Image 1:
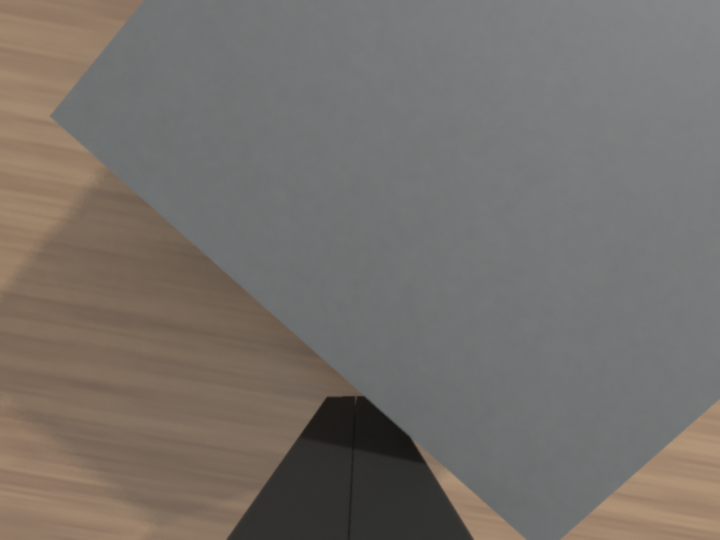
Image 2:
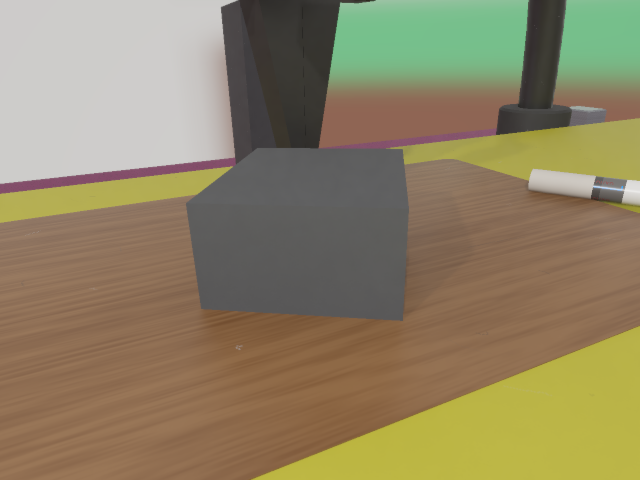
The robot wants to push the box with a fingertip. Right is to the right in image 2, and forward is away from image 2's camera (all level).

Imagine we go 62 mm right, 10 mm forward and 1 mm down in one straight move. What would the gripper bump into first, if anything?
Nothing
